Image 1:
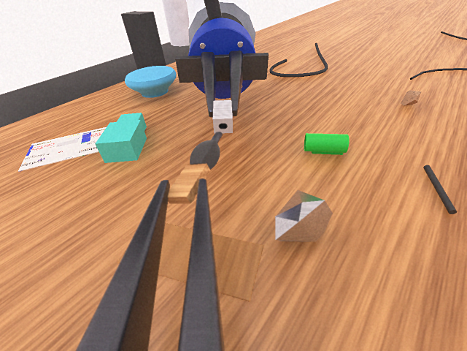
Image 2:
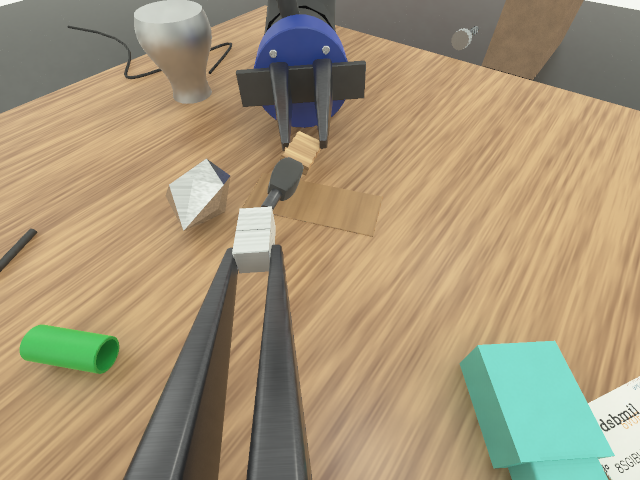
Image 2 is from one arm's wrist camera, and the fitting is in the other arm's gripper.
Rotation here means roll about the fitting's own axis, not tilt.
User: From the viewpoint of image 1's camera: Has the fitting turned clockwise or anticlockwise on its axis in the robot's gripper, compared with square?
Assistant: Anticlockwise
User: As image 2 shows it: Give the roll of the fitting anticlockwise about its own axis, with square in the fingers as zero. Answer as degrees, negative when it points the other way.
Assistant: -21
